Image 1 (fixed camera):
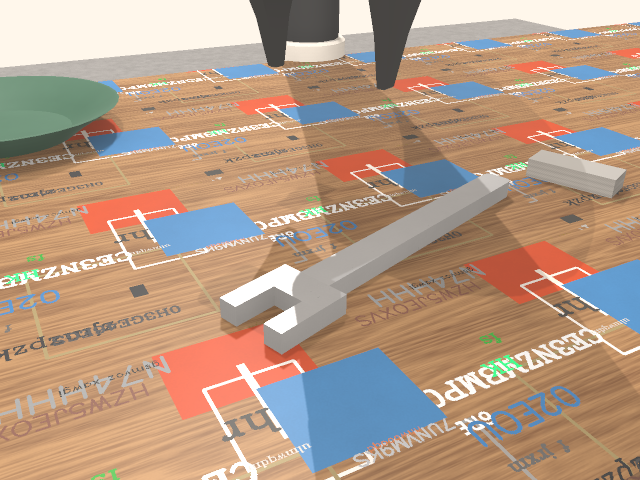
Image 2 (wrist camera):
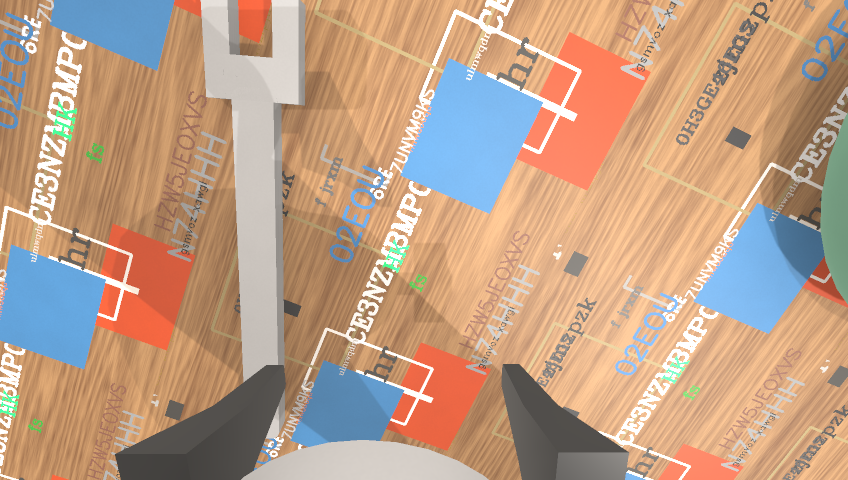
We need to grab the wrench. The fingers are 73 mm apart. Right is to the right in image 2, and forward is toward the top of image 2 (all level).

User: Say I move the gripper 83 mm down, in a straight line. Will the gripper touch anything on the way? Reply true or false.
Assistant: true

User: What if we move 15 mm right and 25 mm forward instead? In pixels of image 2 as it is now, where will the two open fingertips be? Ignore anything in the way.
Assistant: [324, 305] and [551, 305]

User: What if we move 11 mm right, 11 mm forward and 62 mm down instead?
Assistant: [347, 277] and [502, 277]

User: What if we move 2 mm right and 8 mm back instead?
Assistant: [292, 394] and [506, 393]

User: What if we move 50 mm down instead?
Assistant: [319, 310] and [481, 310]

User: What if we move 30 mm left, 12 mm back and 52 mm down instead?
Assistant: [258, 333] and [415, 332]

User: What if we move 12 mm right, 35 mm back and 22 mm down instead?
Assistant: [339, 418] and [518, 417]

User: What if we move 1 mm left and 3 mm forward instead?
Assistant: [280, 367] and [498, 366]
